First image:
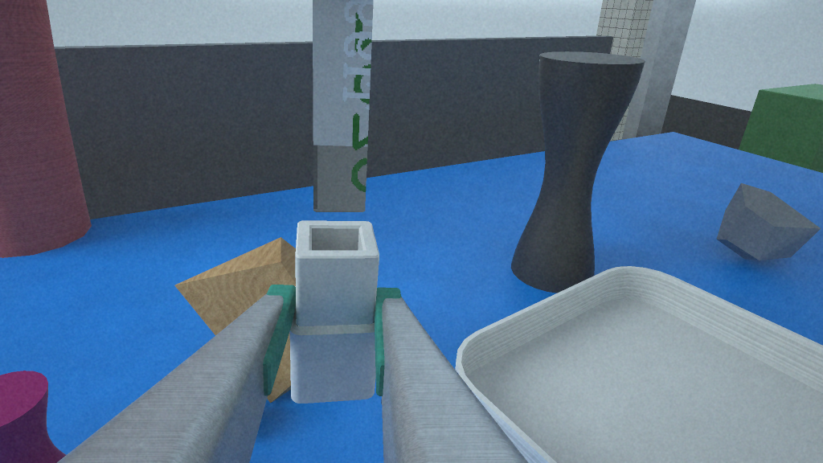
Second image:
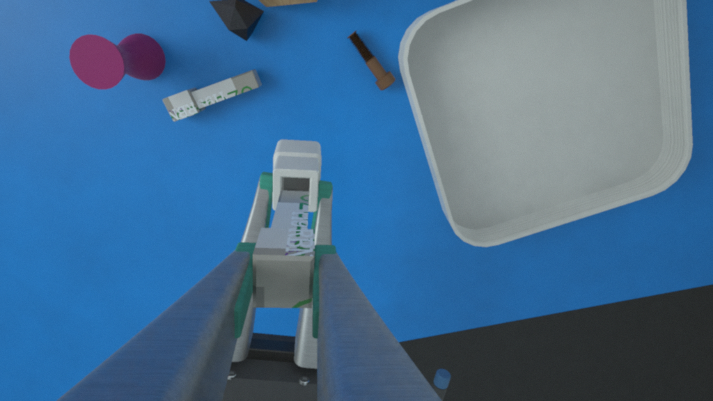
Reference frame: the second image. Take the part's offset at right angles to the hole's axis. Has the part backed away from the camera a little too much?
Yes
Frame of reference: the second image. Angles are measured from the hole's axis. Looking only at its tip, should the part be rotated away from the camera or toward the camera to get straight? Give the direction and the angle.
Toward the camera, 4°
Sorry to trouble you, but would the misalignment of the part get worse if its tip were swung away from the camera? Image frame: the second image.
Yes
